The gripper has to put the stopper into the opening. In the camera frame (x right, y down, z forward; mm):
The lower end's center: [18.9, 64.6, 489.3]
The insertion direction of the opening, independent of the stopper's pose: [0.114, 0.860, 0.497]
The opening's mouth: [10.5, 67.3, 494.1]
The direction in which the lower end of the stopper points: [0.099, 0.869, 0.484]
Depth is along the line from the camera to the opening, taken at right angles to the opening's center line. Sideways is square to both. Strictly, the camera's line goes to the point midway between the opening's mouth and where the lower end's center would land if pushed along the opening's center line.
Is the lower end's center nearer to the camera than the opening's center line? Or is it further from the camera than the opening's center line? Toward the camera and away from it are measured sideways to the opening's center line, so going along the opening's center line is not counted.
Nearer
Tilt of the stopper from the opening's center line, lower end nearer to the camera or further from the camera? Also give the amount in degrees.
Nearer, 1 degree
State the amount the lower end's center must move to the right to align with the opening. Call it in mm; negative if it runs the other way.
-8.7
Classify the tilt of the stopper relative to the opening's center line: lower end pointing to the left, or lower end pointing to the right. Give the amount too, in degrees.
Left, 1 degree
